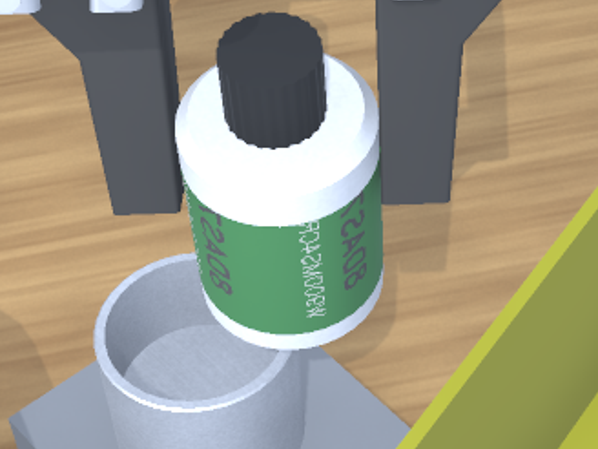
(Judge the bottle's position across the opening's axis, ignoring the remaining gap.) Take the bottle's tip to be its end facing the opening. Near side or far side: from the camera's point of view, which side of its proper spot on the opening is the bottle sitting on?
Near side

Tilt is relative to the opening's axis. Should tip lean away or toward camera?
toward

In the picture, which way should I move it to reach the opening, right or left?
left

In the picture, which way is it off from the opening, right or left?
right

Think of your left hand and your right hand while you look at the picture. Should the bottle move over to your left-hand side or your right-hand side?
It should move over to the left-hand side.
